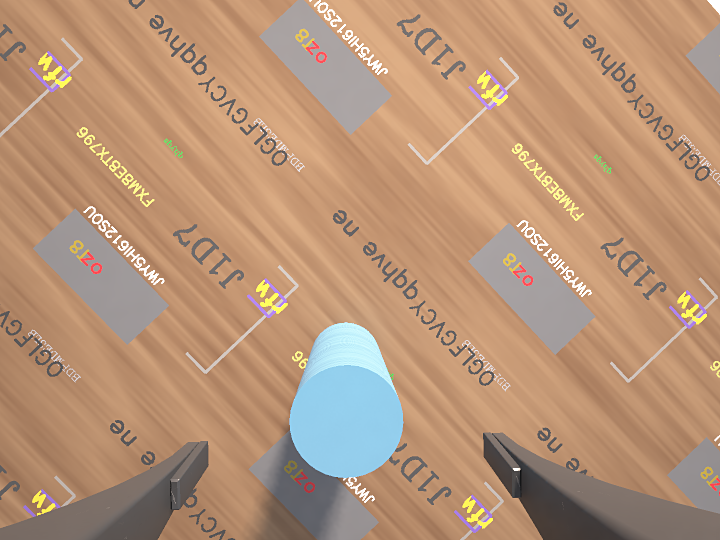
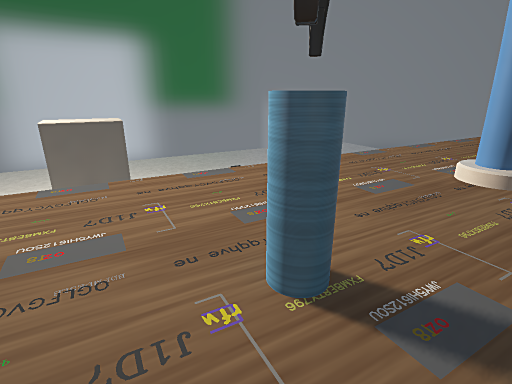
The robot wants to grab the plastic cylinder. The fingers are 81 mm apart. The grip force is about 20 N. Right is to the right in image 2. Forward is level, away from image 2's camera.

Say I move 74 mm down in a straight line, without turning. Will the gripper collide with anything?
No.
